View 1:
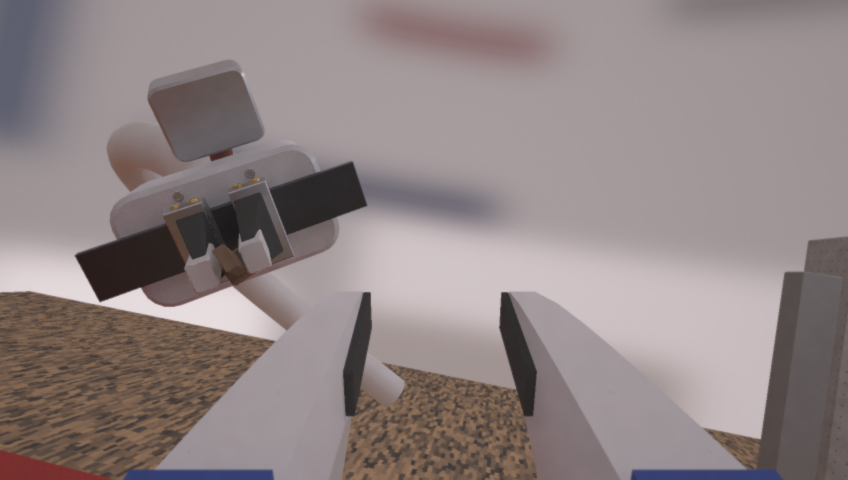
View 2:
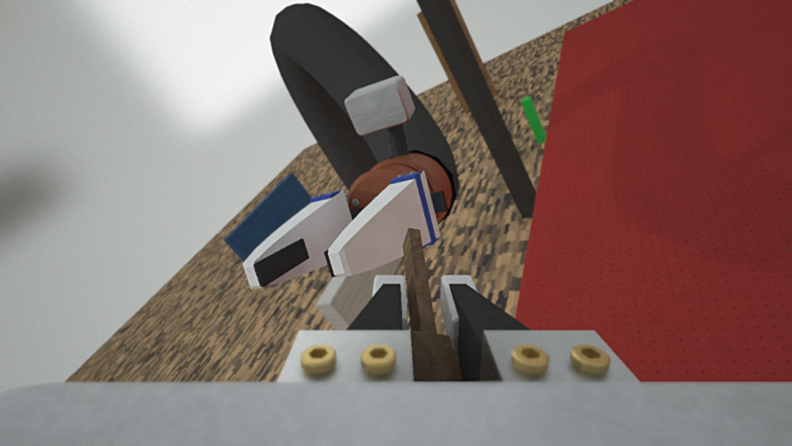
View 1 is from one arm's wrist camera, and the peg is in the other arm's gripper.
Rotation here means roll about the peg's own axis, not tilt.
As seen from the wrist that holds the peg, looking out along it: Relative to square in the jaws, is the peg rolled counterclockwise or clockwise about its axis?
clockwise
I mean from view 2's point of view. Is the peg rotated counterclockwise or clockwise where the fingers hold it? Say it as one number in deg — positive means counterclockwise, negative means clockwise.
-13.7
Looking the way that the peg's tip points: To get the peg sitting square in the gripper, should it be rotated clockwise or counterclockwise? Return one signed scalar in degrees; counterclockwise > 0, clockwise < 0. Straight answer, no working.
+13.7
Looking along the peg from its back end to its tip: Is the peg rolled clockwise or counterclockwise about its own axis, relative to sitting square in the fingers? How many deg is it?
clockwise, 13.7°
